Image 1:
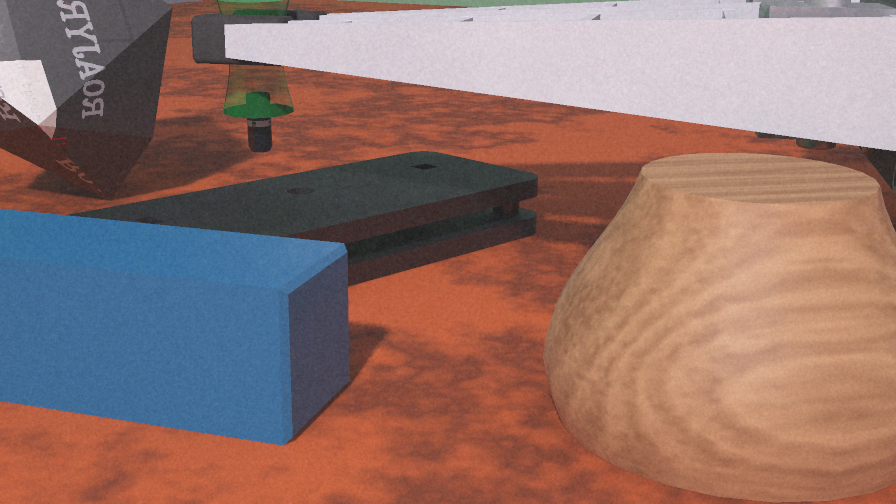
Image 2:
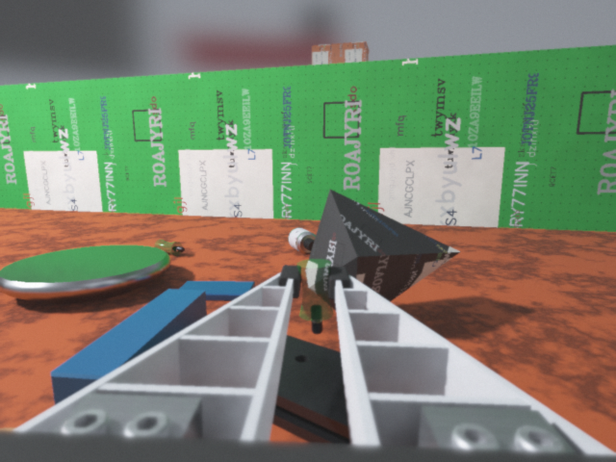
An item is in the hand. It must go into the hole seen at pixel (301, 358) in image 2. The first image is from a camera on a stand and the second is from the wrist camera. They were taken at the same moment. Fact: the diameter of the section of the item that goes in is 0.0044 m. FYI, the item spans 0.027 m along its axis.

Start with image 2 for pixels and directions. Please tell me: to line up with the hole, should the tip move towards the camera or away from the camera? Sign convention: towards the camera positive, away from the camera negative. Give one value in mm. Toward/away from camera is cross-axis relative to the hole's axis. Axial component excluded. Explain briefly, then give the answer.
Image 2: tip at (317, 332), hole at (301, 358)
Image 1: tip at (260, 150), hole at (300, 190)
Let g be the gap along the axis, d the offset away from image 2's camera, and s the offset to the right in image 2
s ≈ 5.8 mm
In image 2 it looks 9.6 mm out along the axis: 0.87 g + 0.49 d - 0.01 s = 9.6
In image 1 it looks -7.1 mm across the axis (right is positive): -0.95 d + 0.32 s = -7.1
Solving: g = 5.8 mm, d = 9.4 mm
Final answer: 9.4
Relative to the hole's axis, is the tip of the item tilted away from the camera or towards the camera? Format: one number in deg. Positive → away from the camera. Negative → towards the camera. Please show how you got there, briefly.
Tip at (317, 332)
20 mm back along its center line: (315, 282)
If it were straight, that would be at (317, 282)
The difference has a component of 0.1 px towards the camera
At about 0.85 px/mm, that's 0.1 / 0.85 = 0.1 mm
Its tail end leans asin(0.1 / 20) = 0° that way
Final answer: 0
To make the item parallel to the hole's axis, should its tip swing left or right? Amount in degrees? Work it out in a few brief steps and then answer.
Tip at (317, 332)
20 mm back along its center line: (315, 282)
If it were straight, that would be at (317, 282)
The difference has a component of 2.4 px left
At about 2.67 px/mm, that's 2.4 / 2.67 = 0.9 mm
Its tail end leans asin(0.9 / 20) = 3° that way, so its tip points right
Final answer: left, 3°
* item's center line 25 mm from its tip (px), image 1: (253, 11)
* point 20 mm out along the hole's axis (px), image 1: (297, 78)
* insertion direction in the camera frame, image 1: [-0.01, 0.96, 0.29]
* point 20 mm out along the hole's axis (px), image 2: (301, 306)
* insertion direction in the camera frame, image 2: [0.00, 0.98, 0.18]
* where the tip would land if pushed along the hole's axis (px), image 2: (317, 346)
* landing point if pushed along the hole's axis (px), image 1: (261, 180)
